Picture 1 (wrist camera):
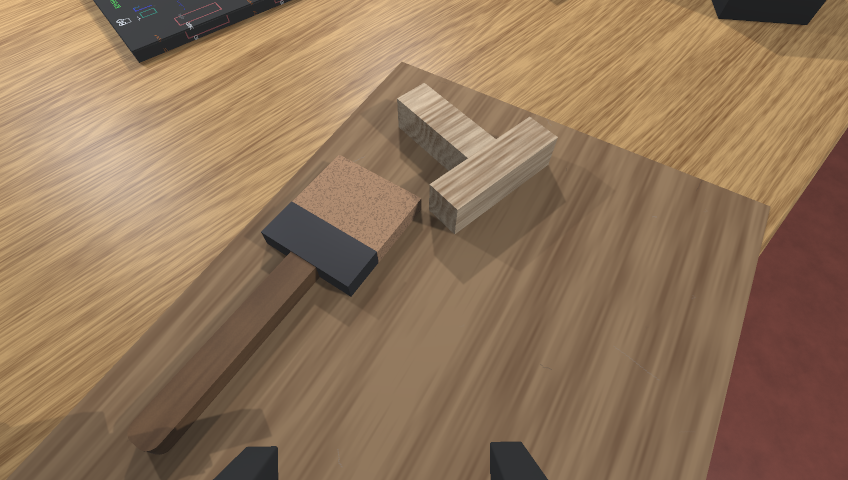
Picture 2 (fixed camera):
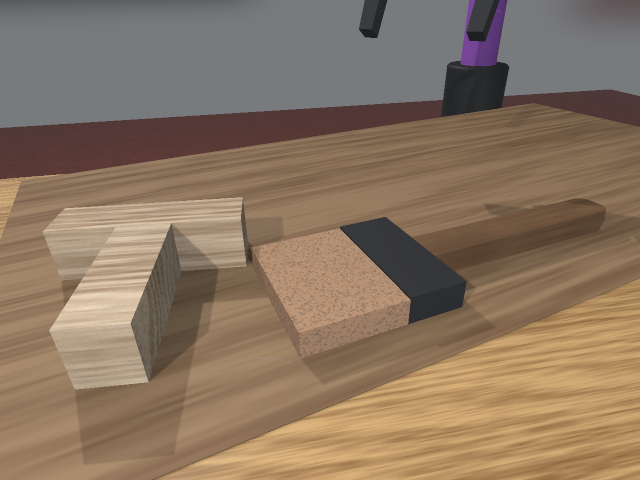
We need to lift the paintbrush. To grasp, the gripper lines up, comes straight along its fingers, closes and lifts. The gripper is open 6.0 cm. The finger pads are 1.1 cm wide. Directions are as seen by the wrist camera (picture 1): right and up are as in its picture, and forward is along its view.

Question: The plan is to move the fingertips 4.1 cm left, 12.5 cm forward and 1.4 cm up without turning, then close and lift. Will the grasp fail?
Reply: Yes.

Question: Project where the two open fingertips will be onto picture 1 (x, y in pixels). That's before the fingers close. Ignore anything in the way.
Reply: (275, 331) and (383, 329)

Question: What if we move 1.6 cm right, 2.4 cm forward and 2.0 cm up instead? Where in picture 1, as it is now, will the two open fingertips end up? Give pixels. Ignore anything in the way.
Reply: (349, 372) and (528, 369)

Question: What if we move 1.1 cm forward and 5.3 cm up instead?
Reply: (289, 275) and (484, 272)
